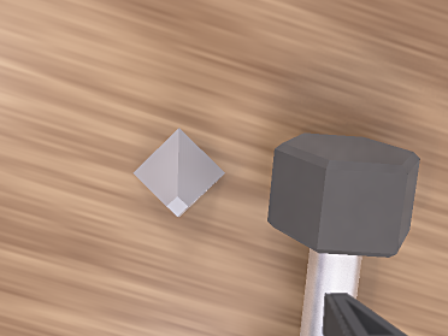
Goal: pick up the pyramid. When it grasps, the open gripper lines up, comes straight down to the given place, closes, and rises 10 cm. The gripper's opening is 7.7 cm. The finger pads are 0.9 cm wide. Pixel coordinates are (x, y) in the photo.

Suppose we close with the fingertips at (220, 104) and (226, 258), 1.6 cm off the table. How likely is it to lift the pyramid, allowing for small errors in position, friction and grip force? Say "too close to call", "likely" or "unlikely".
unlikely
